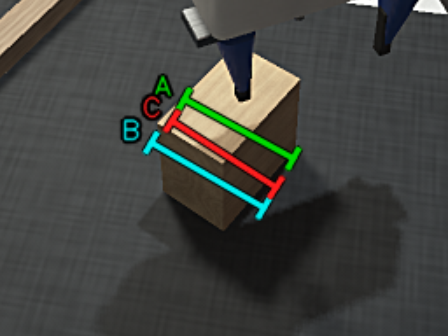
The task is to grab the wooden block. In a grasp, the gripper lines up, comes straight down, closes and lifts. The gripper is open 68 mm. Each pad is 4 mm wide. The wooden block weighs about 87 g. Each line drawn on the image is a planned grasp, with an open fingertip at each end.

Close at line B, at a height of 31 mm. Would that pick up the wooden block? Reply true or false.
true
